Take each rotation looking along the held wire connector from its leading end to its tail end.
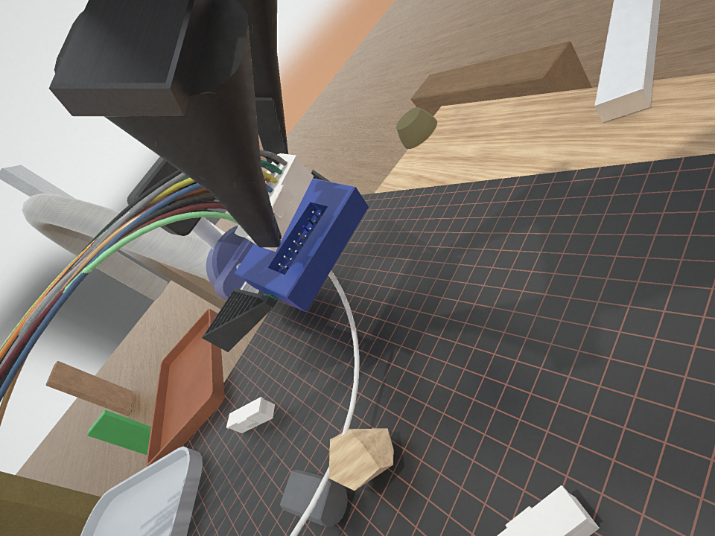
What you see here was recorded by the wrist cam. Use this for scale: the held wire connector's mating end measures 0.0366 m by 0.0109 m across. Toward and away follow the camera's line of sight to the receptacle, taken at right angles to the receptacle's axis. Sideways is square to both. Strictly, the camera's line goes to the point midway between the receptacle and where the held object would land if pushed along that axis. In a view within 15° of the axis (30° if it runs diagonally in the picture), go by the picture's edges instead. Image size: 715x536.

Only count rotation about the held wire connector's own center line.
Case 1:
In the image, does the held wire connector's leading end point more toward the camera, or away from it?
away
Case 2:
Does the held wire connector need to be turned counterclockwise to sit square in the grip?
no
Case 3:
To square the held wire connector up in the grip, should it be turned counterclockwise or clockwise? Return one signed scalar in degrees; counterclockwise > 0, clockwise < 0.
-27
